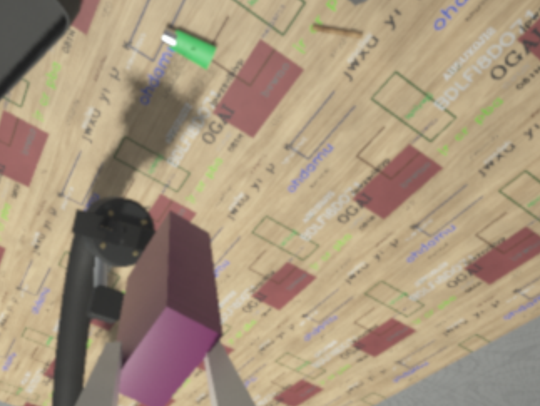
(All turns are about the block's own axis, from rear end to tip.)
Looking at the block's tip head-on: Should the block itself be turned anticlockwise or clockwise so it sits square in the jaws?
clockwise
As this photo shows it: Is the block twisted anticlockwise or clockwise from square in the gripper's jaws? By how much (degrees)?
clockwise, 32 degrees
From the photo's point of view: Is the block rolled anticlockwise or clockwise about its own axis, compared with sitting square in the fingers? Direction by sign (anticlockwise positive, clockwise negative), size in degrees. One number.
-32
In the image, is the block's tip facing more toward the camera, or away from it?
away
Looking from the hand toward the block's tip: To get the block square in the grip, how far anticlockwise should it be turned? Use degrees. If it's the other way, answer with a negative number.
32
